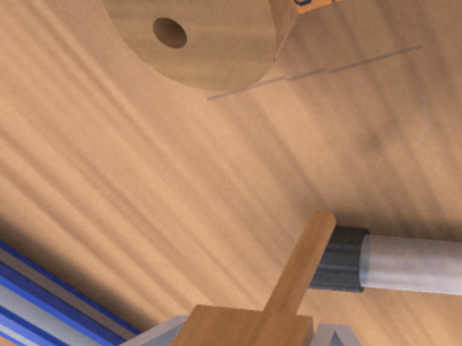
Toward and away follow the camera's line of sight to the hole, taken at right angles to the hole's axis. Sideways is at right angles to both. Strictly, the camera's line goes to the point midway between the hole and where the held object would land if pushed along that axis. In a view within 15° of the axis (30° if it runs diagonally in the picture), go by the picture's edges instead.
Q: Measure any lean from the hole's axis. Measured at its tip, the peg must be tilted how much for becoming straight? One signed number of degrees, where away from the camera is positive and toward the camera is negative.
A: -9°
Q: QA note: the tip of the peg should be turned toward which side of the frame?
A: Left
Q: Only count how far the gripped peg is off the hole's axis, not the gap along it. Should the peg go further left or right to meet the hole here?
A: left
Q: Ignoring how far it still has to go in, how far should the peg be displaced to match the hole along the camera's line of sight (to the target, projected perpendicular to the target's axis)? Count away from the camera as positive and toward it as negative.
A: -18 mm
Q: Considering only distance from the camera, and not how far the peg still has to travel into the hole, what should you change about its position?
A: Move it closer to the camera
